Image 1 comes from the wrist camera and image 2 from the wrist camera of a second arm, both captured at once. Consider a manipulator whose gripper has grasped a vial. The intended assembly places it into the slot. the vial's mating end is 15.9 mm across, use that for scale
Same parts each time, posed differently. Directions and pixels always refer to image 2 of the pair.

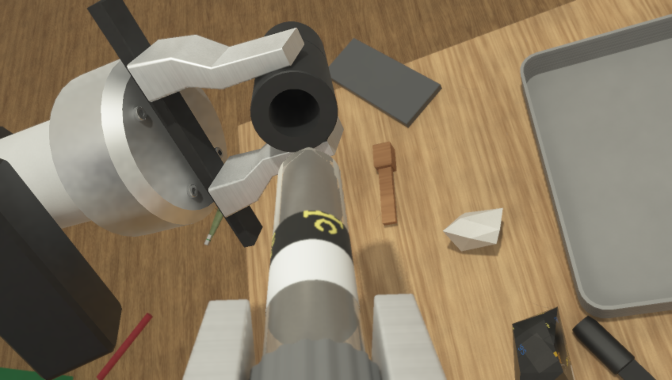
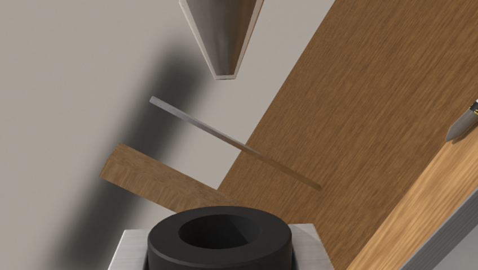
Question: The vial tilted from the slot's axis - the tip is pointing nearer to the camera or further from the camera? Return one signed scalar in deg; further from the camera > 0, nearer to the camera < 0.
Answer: 1

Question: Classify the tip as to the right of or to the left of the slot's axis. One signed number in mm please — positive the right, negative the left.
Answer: 1.5
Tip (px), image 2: (225, 79)
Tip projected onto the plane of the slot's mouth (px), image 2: (227, 223)

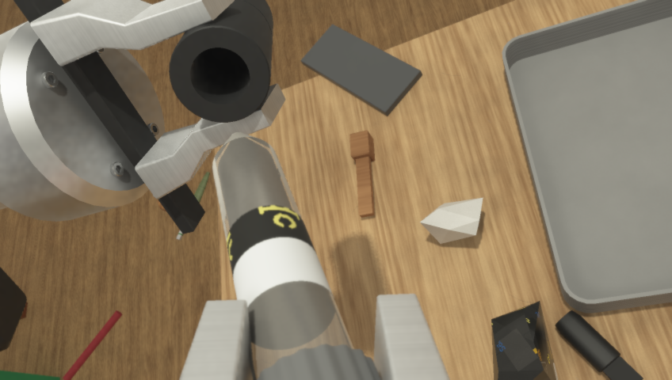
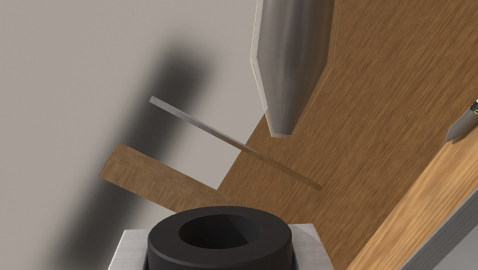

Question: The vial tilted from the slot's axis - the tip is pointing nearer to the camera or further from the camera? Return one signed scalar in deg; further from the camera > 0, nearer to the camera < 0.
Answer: -9

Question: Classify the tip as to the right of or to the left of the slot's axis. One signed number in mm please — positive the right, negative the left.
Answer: 12.1
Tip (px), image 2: (281, 138)
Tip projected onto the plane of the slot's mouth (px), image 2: (281, 227)
